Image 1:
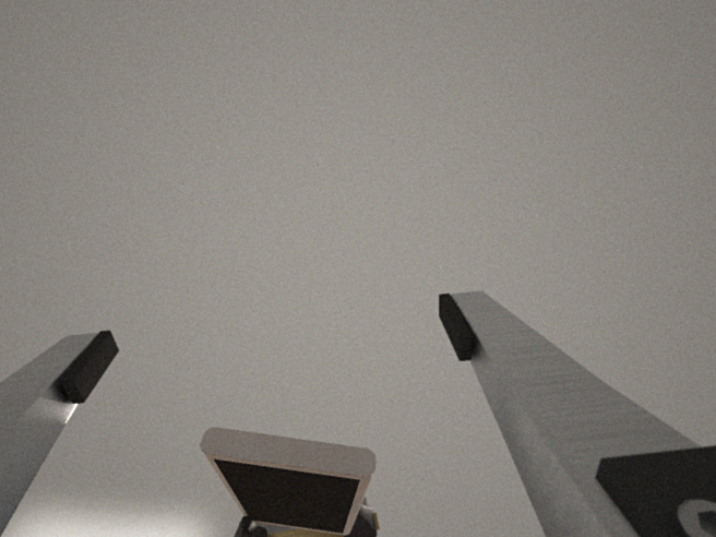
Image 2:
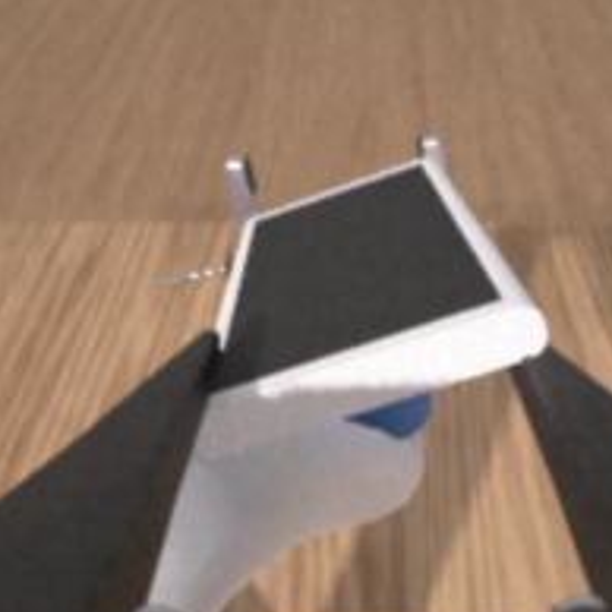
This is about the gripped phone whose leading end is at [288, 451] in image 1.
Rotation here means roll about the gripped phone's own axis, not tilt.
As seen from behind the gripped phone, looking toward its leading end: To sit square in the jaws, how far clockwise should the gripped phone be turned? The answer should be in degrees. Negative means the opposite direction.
+17
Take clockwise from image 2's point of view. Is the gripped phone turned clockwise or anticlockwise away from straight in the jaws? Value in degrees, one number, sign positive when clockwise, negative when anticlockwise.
-17
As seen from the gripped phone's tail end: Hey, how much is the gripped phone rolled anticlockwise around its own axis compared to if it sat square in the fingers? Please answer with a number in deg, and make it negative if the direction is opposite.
+17
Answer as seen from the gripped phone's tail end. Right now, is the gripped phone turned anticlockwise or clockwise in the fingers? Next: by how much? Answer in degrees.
17 degrees anticlockwise
